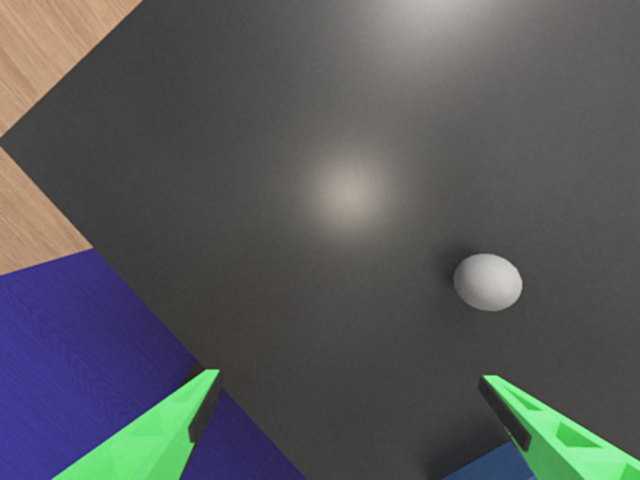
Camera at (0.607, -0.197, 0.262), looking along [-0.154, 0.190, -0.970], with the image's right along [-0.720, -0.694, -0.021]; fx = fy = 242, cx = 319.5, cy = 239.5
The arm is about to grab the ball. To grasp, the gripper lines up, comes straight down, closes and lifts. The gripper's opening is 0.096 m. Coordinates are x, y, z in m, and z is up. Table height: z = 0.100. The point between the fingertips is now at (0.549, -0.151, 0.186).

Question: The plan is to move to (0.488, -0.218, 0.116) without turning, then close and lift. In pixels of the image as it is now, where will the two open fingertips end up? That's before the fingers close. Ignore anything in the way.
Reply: (405, 286) and (557, 288)

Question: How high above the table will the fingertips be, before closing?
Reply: 0.016 m

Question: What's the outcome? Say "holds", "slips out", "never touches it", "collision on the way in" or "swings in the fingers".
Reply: holds
